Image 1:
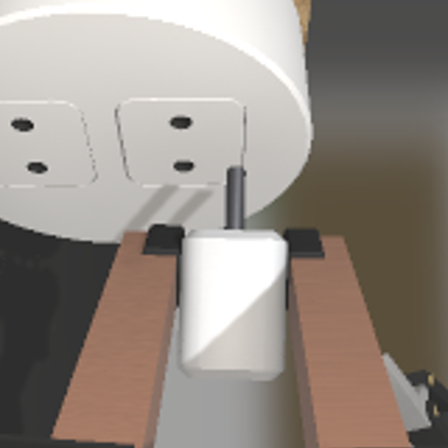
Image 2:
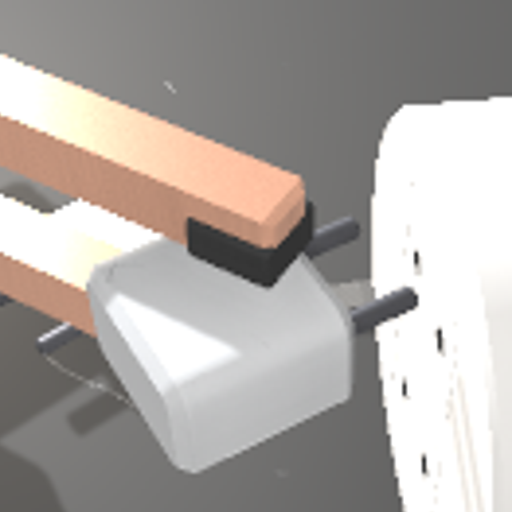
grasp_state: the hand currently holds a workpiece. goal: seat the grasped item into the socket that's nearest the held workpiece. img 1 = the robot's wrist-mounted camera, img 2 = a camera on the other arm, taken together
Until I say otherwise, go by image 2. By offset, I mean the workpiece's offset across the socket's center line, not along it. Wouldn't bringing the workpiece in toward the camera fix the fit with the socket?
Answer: No
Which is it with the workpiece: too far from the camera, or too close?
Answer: Too close to the camera, 9.9 mm.
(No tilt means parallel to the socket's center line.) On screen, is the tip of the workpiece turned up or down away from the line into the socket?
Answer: up
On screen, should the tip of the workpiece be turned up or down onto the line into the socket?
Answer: down
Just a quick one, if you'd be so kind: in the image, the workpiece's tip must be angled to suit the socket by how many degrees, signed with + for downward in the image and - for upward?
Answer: +17°
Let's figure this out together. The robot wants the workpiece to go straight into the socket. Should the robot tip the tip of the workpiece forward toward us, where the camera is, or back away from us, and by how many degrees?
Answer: Forward toward us, 12 degrees.
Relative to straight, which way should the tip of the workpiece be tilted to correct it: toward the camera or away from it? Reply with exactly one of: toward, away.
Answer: toward
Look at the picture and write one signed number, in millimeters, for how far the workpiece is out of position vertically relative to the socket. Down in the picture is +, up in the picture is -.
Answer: -8.2 mm
